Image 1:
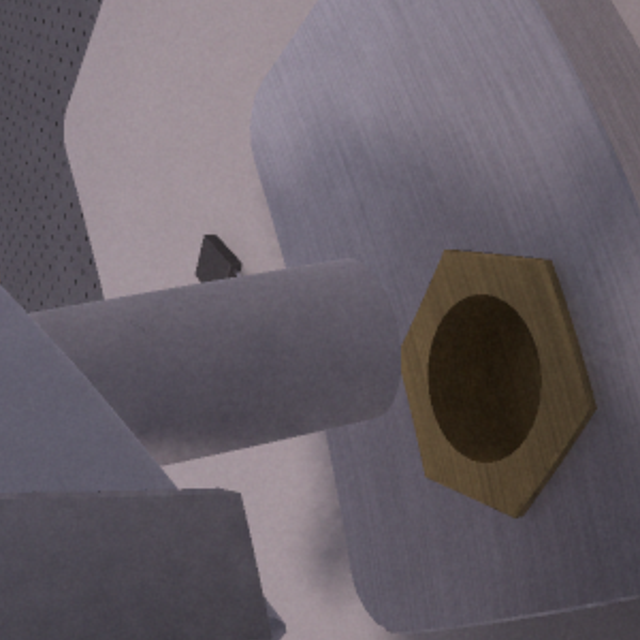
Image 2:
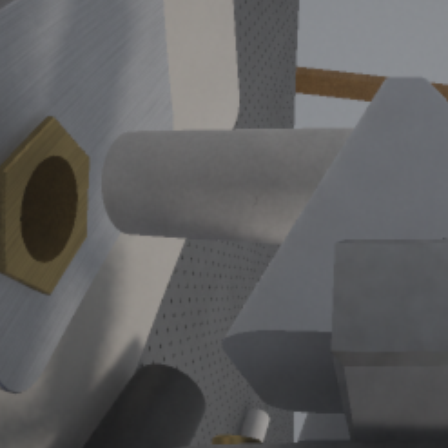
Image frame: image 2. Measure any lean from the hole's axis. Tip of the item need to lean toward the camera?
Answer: Yes
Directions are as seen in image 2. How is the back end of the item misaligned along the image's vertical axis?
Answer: Tilted up
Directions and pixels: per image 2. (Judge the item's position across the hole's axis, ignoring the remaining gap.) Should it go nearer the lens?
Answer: Yes
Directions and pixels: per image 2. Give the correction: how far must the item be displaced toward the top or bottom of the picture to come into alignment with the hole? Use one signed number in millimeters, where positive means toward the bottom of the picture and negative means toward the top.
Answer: +7 mm
